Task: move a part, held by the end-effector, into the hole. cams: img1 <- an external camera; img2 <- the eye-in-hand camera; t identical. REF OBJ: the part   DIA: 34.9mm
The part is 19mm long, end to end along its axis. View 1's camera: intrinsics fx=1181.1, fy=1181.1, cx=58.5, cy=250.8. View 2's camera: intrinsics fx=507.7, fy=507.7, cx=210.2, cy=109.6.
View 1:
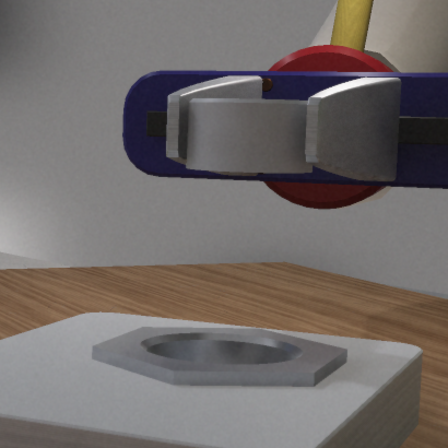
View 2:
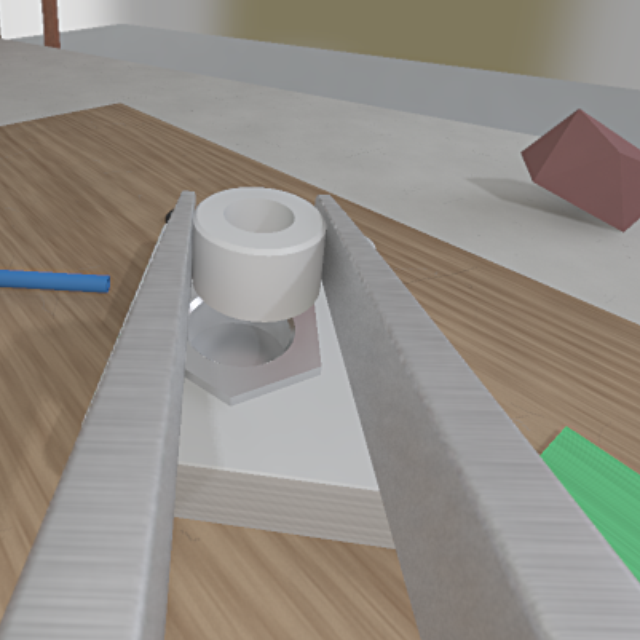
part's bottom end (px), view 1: [249, 169]
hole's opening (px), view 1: [220, 347]
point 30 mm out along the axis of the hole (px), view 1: [225, 231]
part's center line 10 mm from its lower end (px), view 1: [250, 133]
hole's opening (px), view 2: [238, 323]
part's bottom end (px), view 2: [255, 277]
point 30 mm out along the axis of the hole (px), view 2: [241, 251]
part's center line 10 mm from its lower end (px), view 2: [257, 246]
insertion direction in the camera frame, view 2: [-0.02, 0.96, 0.29]
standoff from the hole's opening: 44.2 mm
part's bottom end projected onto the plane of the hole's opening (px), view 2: [248, 404]
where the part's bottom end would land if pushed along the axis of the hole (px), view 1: [242, 325]

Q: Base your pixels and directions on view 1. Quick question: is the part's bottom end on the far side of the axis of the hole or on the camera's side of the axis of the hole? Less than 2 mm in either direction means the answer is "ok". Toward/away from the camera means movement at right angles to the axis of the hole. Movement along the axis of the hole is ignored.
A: far side

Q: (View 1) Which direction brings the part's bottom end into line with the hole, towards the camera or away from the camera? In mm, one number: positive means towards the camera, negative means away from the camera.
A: 34.7

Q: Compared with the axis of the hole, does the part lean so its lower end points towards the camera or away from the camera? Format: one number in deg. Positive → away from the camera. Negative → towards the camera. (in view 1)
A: 0

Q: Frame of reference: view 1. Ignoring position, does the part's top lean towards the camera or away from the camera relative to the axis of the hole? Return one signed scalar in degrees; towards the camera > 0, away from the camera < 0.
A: 0

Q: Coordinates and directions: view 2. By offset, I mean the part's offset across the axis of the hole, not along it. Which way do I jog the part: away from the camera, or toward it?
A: away
